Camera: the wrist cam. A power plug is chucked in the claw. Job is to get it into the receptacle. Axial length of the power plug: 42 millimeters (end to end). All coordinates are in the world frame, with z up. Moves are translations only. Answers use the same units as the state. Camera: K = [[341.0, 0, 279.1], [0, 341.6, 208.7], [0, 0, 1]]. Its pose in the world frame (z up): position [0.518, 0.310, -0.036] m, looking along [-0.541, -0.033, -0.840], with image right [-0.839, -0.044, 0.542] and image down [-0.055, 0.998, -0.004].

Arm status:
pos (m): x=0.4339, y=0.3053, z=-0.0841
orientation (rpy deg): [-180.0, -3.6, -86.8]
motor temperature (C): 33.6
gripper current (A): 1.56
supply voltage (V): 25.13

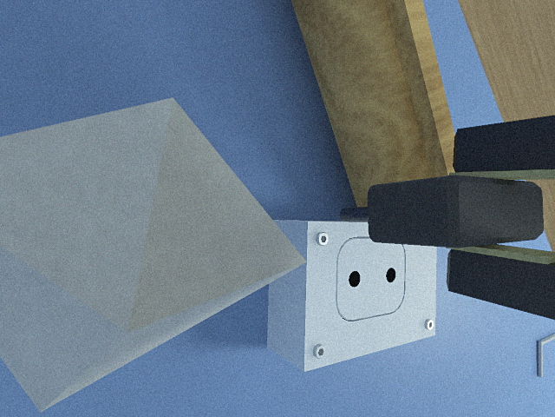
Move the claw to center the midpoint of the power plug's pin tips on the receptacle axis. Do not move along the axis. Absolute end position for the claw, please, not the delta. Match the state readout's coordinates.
x=0.4215, y=0.3274, z=-0.0841

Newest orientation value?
[-180.0, -3.6, -86.8]

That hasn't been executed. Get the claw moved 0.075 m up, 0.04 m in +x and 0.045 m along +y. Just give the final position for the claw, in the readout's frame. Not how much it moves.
x=0.4739, y=0.3503, z=-0.0091
